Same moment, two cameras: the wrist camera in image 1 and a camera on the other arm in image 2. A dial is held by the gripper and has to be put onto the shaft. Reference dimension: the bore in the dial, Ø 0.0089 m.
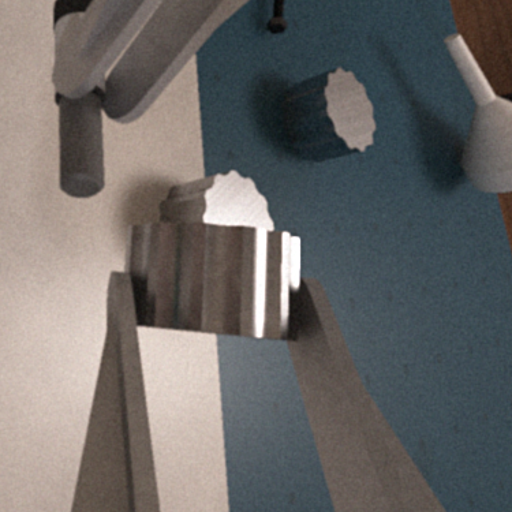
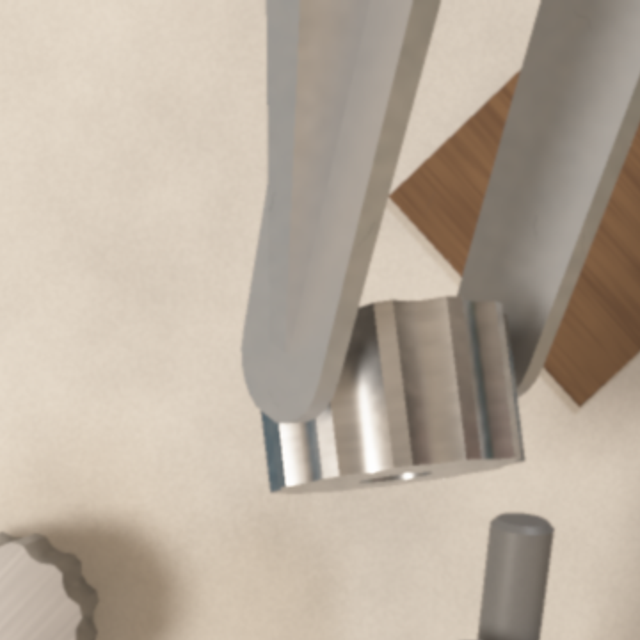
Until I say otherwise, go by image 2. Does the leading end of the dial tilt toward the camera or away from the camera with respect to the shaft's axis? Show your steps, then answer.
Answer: If it were straight, the dial would be seen about 77° from end-on
It's seen about 94° from end-on
Its back end leans 94 - 77 = 17° away from the camera, so its leading end points toward the camera
Answer: toward
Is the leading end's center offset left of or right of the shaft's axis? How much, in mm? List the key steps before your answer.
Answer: Leading end at (396, 477), shaft at (522, 519)
Gap along the axis ≈ 8.4 mm
Pushed straight on, it lands at (391, 543)
Its miss has a component of 128.3 px left
Scale that way ≈ 7.81 px/mm
Offset = 128.3 / 7.81 = 16.4 mm
Answer: 16.4 mm left
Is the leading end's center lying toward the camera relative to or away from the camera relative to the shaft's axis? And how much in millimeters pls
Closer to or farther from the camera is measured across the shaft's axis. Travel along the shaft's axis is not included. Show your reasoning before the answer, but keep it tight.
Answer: Image 2: leading end at (396, 477), shaft at (522, 519)
Image 1: leading end at (210, 235), shaft at (82, 189)
Let g be the gap along the axis, d the offset away from image 2's camera, and s the offset to the right in image 2
s ≈ -16.4 mm
In image 2 it looks 3.4 mm out along the axis: 0.96 g + 0.26 d + 0.02 s = 3.4
In image 1 it looks 23.3 mm across the axis (right is positive): -0.81 d - 0.59 s = 23.3
Solving: g = 8.4 mm, d = -16.8 mm
Answer: 16.8 mm toward
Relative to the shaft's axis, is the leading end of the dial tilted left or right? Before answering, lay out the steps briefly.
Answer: Leading end at (396, 477)
10 mm back along its center line: (386, 395)
If it were straight, that would be at (402, 395)
The difference has a component of 18.2 px left
At about 8.39 px/mm, that's 18.2 / 8.39 = 2.2 mm
Its back end leans asin(2.2 / 10) = 13° that way, so its leading end points right
Answer: right
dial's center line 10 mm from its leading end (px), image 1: (207, 289)
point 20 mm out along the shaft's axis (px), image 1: (84, 287)
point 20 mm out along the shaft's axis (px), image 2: (540, 372)
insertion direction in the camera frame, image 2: [-0.04, 0.95, 0.30]
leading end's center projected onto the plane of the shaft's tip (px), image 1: (205, 195)
